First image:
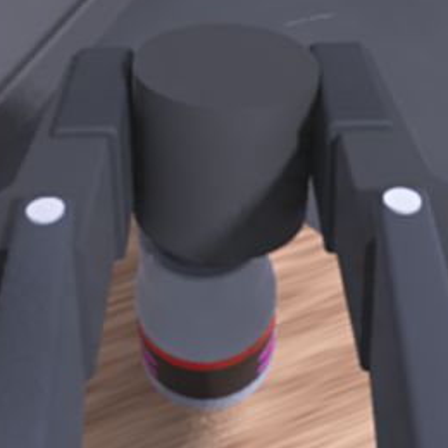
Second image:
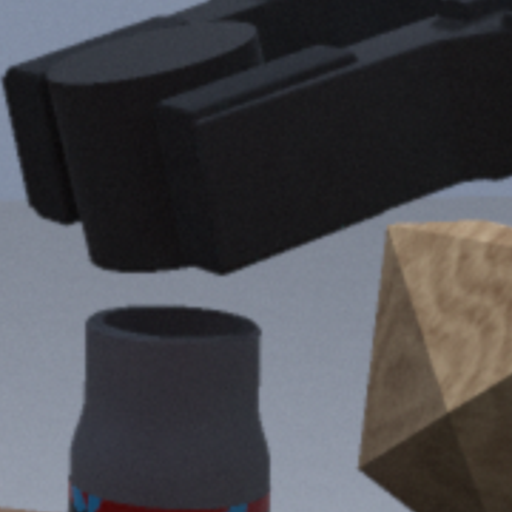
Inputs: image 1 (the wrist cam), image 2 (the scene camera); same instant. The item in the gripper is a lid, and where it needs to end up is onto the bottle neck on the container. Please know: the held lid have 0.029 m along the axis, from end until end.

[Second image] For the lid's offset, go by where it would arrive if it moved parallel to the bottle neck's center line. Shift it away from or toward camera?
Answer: Toward
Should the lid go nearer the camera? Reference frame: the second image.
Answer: Yes
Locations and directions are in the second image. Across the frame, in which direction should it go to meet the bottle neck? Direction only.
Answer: left
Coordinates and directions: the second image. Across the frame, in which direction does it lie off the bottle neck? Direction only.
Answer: right
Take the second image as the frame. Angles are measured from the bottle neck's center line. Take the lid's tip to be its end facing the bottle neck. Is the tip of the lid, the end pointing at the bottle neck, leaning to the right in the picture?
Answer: Yes
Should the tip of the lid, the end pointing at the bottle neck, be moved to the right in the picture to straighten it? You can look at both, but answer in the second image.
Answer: No
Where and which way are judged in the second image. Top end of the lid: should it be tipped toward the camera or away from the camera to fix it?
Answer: away
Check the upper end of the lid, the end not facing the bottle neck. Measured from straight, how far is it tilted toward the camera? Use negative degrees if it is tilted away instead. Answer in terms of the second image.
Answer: 5°
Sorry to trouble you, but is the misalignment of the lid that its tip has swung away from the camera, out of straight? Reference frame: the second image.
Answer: Yes
